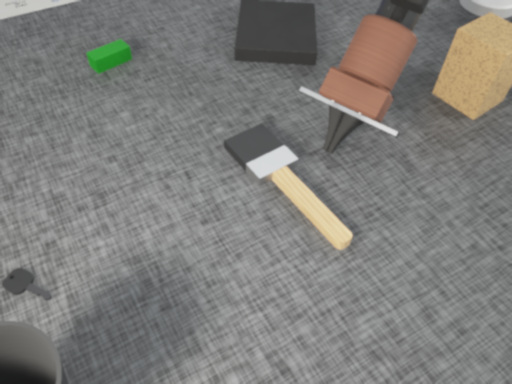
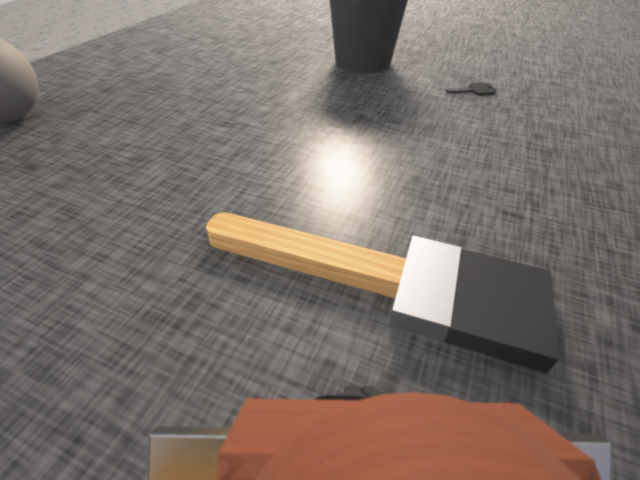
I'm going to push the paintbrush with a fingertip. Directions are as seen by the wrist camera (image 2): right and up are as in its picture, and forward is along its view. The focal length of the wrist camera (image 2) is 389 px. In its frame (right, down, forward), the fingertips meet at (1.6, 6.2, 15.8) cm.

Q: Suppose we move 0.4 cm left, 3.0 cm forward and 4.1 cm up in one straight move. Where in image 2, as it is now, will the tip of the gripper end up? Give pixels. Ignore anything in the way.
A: (343, 283)

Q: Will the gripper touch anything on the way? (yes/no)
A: no
